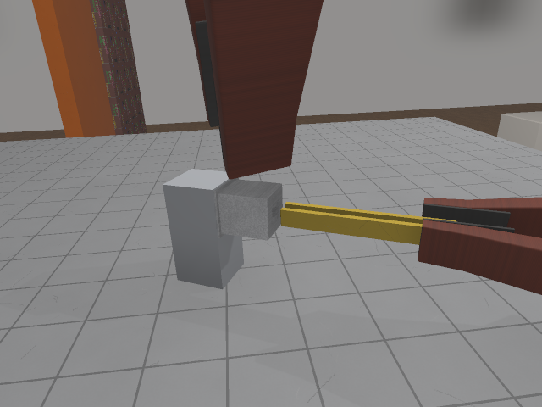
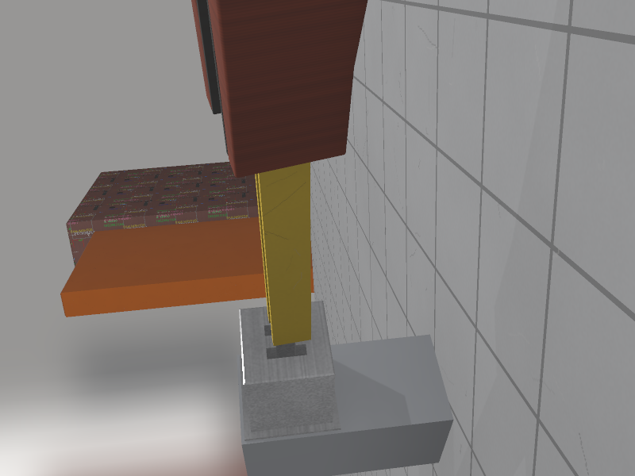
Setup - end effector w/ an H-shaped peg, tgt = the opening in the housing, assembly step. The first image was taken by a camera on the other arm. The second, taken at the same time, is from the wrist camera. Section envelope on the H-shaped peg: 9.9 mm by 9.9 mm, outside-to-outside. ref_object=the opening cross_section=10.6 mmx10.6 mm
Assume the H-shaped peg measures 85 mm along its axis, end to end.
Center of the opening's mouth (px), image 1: (275, 211)
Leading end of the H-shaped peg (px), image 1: (283, 213)
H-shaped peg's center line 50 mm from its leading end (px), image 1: (378, 225)
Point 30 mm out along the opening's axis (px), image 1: (330, 218)
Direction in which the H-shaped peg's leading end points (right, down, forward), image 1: [-0.93, -0.11, 0.34]
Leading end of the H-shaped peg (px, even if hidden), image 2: (289, 328)
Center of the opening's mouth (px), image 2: (285, 340)
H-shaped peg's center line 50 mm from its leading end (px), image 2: (282, 195)
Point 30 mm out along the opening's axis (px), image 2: (281, 270)
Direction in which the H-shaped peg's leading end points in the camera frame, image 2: [0.00, 0.66, 0.75]
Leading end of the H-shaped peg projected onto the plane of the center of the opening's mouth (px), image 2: (289, 336)
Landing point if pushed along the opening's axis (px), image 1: (276, 212)

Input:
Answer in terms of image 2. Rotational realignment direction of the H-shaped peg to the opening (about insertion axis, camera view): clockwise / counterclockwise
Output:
clockwise

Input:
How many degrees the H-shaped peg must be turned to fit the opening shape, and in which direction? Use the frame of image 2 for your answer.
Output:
4° clockwise

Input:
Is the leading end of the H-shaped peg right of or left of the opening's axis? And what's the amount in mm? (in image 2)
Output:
Right, 1.2 mm

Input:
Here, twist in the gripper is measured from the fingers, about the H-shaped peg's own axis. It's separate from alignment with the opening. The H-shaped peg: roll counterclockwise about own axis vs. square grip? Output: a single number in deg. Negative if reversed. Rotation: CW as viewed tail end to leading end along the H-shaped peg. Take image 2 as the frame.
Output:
-7

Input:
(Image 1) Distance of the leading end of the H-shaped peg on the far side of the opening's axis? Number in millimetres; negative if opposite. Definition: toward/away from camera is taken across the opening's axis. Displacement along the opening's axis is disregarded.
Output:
1.4

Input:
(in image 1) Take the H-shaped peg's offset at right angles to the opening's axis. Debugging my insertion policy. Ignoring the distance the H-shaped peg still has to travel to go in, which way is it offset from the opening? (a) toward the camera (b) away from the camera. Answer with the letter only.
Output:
b
